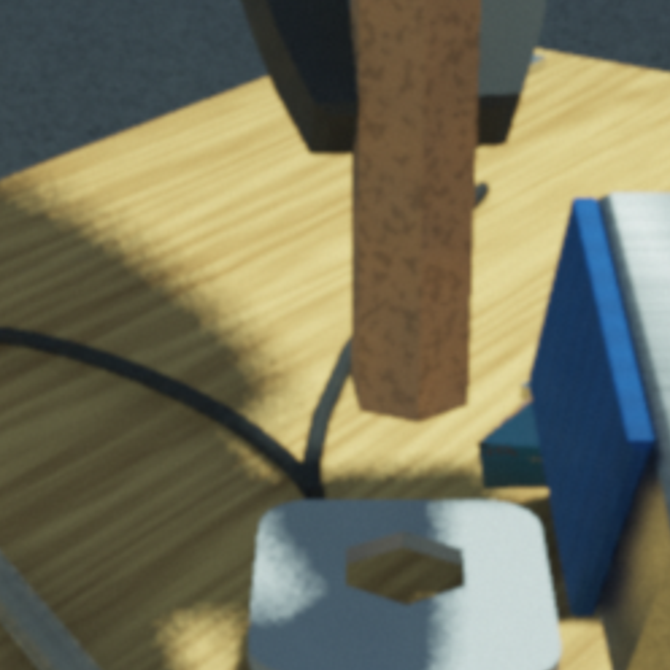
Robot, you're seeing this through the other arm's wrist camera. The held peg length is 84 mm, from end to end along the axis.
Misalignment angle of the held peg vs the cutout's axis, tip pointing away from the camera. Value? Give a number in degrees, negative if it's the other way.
0.0
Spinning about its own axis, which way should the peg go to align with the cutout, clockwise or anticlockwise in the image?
It should go clockwise.
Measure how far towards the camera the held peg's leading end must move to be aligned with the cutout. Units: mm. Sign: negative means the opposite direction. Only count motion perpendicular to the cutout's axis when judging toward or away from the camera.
-4
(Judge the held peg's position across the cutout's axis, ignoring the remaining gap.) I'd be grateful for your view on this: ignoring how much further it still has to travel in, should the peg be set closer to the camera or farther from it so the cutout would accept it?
farther
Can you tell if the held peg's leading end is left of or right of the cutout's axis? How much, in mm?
0 mm
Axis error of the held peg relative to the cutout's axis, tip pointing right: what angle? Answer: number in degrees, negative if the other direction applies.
0.0
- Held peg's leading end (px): (409, 394)
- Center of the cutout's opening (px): (405, 566)
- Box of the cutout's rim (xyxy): [345, 533, 466, 602]
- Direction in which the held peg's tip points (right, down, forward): [0.04, 0.90, 0.44]
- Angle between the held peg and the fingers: 48.5 deg
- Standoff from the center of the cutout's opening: 39 mm
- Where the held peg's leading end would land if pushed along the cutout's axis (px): (406, 577)
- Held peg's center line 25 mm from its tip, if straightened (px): (411, 267)
